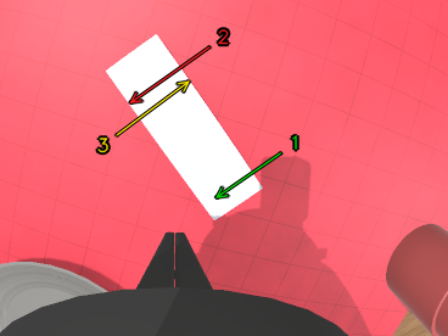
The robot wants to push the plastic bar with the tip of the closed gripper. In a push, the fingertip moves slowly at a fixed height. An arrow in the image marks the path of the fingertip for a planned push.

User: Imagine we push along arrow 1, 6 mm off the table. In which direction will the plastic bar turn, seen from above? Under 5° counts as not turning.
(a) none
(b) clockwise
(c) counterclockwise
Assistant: b
